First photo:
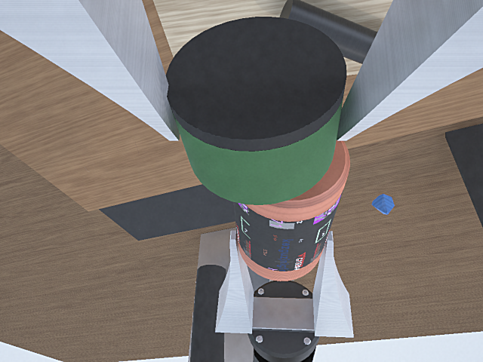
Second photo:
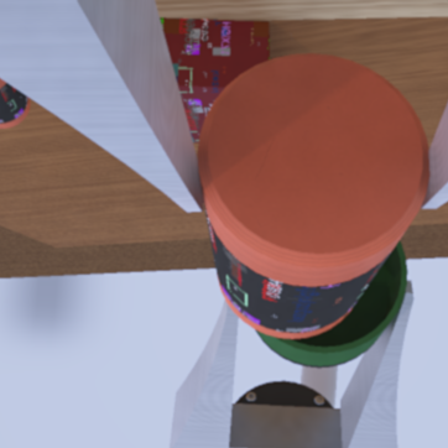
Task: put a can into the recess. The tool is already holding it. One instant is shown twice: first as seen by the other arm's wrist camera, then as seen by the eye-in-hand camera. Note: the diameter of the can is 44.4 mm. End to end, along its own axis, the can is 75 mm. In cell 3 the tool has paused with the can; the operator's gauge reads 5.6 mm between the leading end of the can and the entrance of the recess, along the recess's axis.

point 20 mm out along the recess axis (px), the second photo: [327, 249]
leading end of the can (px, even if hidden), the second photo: [290, 267]
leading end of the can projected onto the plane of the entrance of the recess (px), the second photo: [290, 272]
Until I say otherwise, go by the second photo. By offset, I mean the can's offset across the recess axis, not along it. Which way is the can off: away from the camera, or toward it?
toward
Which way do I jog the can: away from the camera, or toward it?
away
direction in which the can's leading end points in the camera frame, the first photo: [-0.04, -0.56, -0.83]
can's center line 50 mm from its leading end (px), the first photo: [282, 218]
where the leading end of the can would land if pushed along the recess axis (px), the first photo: [289, 143]
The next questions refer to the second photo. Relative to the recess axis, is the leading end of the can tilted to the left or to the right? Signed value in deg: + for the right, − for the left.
-3
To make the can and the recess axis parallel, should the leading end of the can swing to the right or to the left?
right
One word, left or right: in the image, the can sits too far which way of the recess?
left
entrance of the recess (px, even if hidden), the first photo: [260, 142]
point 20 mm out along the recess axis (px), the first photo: [263, 174]
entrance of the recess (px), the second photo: [323, 270]
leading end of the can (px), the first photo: [289, 153]
